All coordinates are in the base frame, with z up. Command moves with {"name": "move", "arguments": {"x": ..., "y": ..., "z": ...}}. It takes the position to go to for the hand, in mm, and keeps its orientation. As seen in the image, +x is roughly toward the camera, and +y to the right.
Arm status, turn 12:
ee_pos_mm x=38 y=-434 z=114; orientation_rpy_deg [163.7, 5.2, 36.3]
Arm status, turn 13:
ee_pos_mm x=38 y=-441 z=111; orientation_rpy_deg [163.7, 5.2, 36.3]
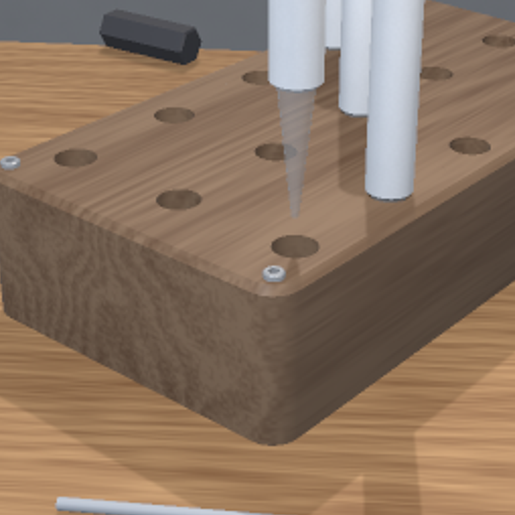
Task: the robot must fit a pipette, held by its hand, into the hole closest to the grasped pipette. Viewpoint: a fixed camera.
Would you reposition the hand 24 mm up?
{"name": "move", "arguments": {"x": 38, "y": -441, "z": 135}}
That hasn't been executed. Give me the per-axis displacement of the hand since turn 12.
x=0 y=-7 z=-3
